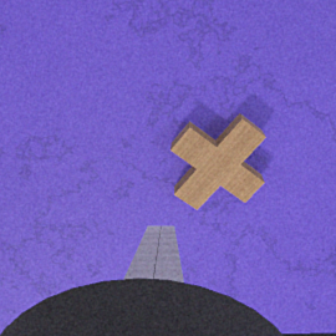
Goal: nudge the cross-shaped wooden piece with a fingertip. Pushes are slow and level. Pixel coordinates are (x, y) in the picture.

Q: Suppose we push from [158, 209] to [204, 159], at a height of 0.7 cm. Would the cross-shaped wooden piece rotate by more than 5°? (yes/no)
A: yes
